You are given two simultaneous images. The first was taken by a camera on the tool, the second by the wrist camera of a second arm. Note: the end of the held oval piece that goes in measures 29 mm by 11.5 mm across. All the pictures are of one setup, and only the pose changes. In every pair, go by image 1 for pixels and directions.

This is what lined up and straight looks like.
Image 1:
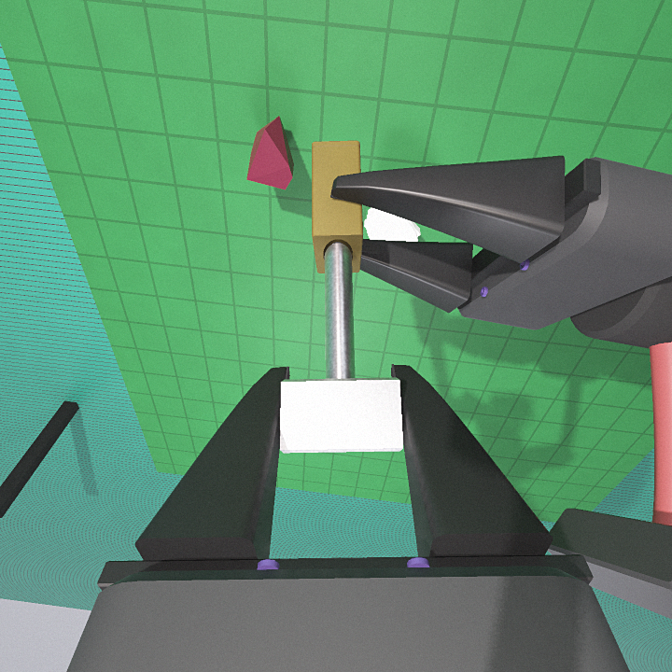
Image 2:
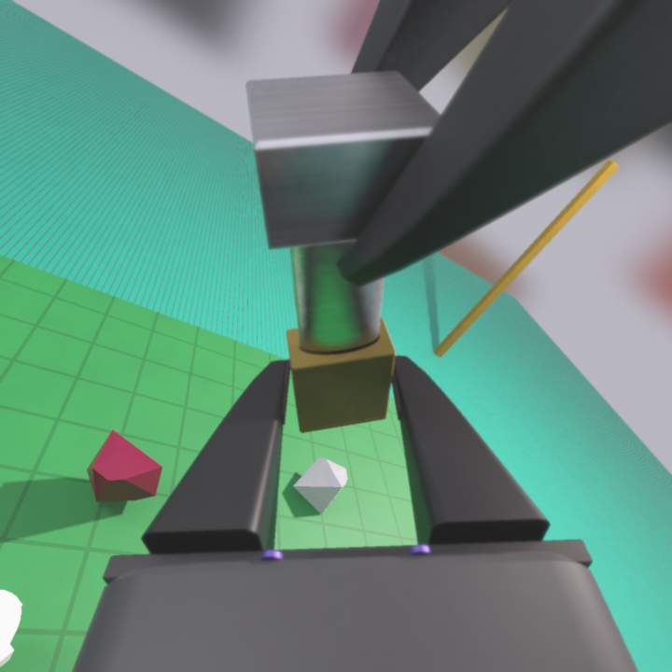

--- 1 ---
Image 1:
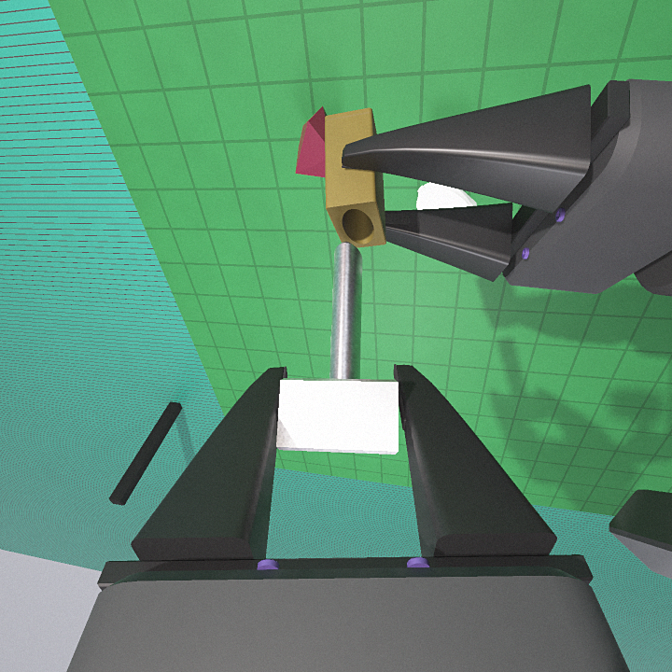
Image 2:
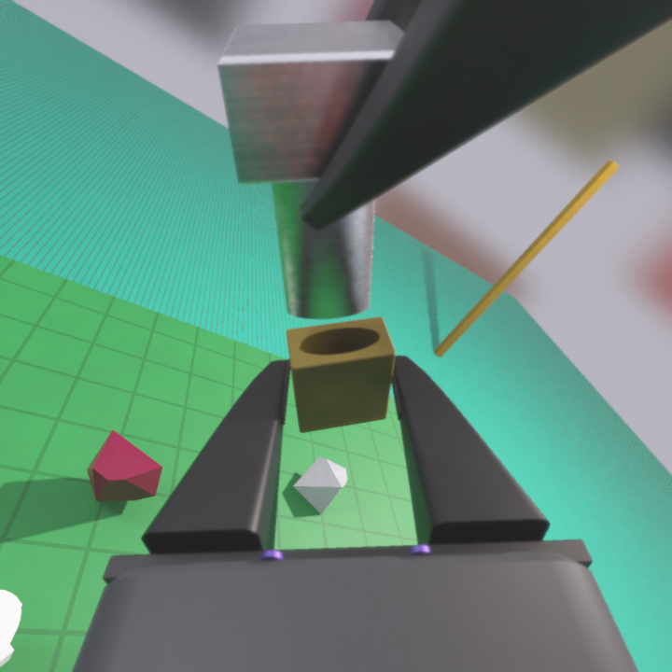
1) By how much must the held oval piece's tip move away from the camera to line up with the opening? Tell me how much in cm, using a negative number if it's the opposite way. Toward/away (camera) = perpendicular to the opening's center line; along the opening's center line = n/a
-0.4

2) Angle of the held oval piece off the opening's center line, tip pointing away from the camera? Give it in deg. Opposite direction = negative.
0

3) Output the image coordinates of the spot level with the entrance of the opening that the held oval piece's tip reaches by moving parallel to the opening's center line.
(348, 232)

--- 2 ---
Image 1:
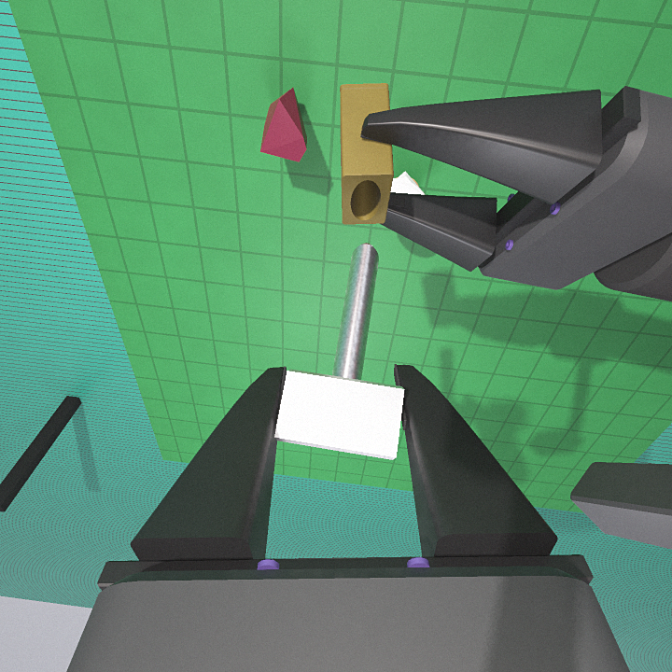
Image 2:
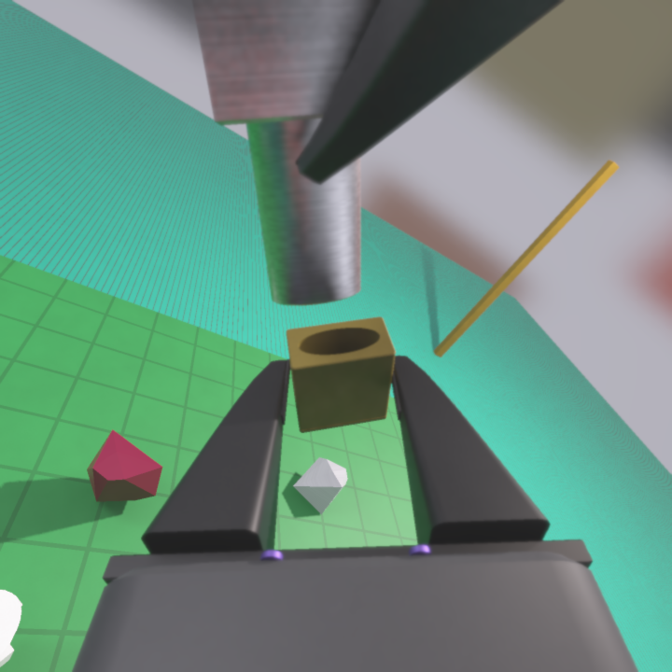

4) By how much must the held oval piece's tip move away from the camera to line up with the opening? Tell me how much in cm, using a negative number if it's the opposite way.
-0.7

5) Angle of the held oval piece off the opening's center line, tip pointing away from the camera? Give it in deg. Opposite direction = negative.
1

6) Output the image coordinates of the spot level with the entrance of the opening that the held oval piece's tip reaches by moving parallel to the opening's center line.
(363, 211)
